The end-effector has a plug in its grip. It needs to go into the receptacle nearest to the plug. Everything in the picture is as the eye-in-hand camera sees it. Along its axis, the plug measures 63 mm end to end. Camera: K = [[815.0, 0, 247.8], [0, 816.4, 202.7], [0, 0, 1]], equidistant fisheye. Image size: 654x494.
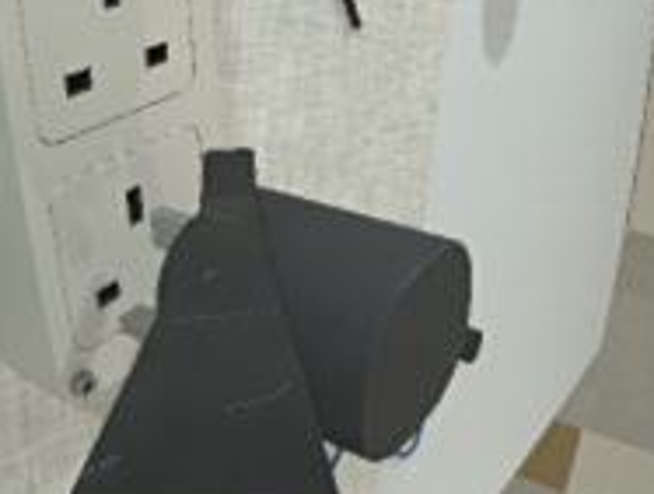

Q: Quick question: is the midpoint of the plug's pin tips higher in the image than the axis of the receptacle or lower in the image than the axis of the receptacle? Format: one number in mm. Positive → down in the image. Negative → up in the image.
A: 2.7
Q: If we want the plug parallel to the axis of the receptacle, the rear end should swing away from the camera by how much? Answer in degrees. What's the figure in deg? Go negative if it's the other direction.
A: 0
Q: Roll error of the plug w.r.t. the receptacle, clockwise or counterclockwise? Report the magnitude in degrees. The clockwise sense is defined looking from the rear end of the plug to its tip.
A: 0°
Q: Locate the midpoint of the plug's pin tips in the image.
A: (160, 257)
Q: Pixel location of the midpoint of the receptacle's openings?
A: (138, 236)
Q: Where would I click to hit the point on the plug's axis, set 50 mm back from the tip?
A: (359, 330)
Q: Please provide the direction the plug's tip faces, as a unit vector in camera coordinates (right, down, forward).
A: [-0.78, -0.23, 0.58]
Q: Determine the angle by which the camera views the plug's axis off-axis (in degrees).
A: 50°
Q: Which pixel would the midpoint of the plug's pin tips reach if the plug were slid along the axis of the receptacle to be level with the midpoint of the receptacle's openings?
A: (133, 247)
